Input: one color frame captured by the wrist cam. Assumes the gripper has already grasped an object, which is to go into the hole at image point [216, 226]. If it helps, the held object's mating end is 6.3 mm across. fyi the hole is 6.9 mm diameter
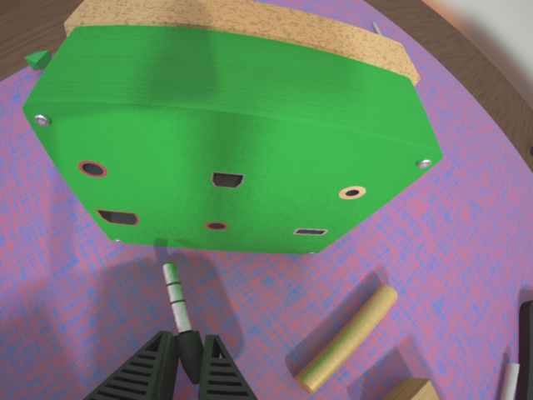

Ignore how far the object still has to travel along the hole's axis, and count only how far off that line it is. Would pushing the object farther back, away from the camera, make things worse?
Yes
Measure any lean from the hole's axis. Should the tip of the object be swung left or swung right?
It should be swung right.
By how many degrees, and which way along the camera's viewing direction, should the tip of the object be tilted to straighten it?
5.4° toward the camera
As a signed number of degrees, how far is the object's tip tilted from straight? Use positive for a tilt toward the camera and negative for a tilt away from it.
-5.4°
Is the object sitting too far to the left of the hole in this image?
Yes
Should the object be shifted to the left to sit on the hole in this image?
No
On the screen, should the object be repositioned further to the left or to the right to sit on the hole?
It should be repositioned further to the right.
